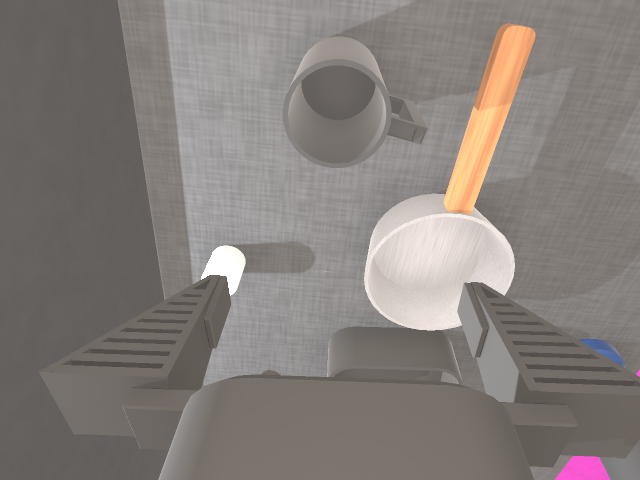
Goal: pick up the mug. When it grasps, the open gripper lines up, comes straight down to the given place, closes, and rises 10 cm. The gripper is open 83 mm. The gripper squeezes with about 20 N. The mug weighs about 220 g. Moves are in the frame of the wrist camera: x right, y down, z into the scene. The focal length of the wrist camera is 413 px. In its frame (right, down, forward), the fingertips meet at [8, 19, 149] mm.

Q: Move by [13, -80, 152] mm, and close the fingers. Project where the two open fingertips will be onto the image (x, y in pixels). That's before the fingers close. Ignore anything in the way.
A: [293, 156] and [407, 158]

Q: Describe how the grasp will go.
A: It slips out as the fingers close.

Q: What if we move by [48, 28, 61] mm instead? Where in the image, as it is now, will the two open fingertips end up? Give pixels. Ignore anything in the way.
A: [350, 330] and [514, 336]
